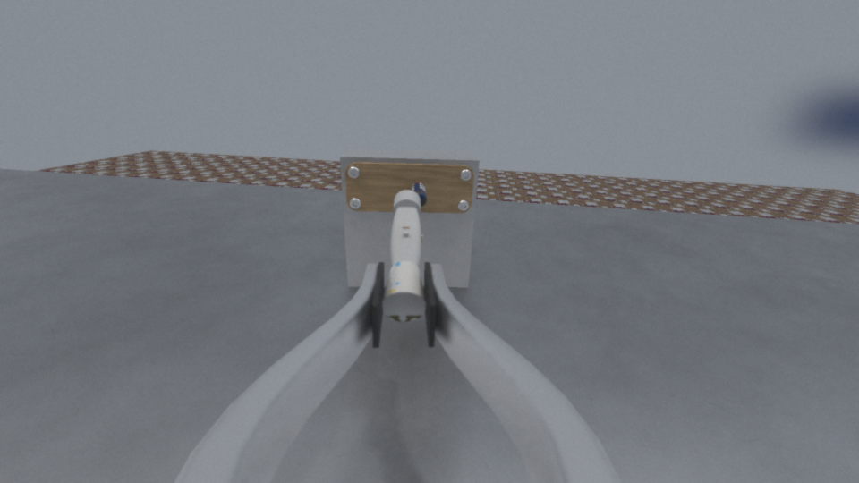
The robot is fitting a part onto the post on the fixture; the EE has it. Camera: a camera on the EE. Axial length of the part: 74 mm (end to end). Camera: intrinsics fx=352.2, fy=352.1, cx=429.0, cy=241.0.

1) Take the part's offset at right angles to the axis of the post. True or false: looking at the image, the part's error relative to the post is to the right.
False

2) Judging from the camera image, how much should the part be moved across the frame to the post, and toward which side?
7 mm toward the right

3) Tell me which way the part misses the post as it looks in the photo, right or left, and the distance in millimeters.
Left, 7 millimeters

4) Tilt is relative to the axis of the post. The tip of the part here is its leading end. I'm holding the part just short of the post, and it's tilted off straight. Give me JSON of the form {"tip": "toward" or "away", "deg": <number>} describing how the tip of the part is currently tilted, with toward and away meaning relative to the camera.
{"tip": "toward", "deg": 16}
